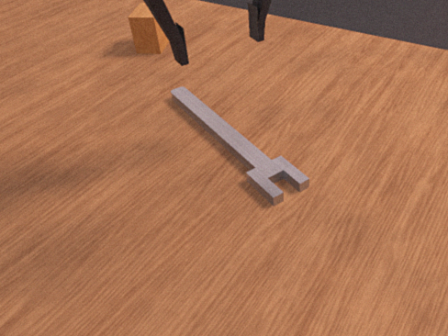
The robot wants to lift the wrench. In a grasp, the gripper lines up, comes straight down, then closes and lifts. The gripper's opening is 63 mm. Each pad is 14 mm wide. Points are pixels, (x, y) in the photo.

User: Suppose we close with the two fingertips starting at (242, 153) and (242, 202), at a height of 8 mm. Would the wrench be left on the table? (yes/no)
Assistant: yes
